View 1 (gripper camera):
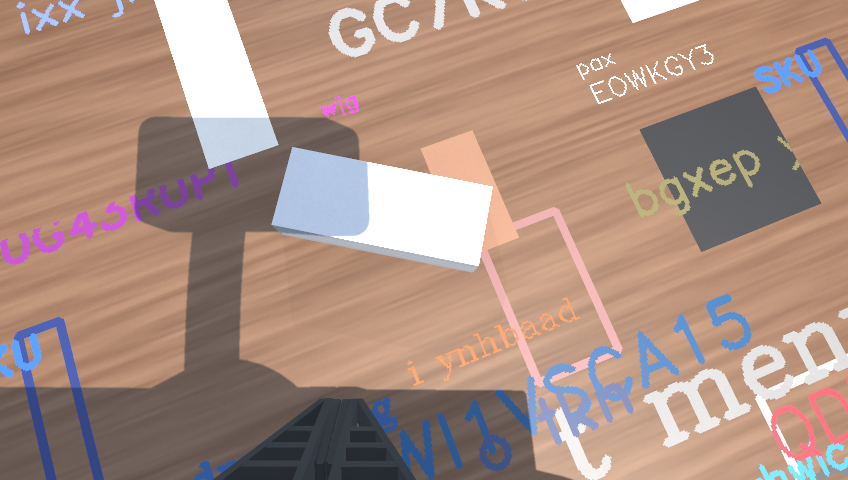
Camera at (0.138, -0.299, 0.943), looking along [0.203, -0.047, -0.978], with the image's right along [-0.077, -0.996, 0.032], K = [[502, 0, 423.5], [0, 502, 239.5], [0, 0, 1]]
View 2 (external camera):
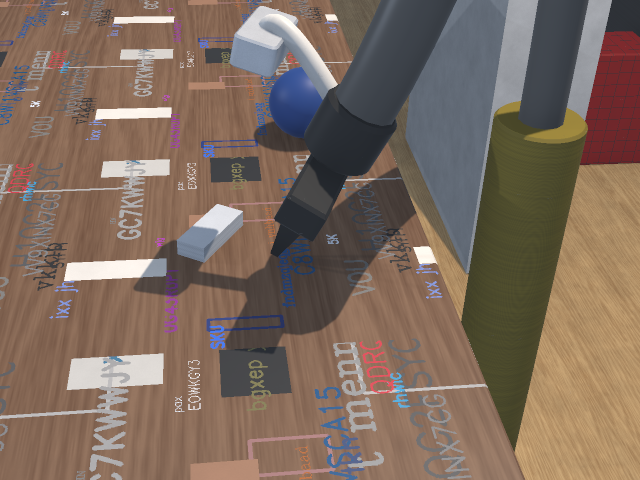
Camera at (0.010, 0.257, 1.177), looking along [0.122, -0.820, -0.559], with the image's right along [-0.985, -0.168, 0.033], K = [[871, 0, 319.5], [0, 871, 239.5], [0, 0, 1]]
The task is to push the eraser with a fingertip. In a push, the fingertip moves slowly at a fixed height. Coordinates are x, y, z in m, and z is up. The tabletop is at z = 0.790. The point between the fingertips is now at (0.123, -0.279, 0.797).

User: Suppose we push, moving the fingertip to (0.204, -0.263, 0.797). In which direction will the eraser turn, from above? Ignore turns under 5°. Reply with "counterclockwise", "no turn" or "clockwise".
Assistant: clockwise

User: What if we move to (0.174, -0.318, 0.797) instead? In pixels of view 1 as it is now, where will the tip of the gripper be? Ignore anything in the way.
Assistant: (463, 220)

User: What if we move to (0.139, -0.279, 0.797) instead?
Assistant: (339, 348)
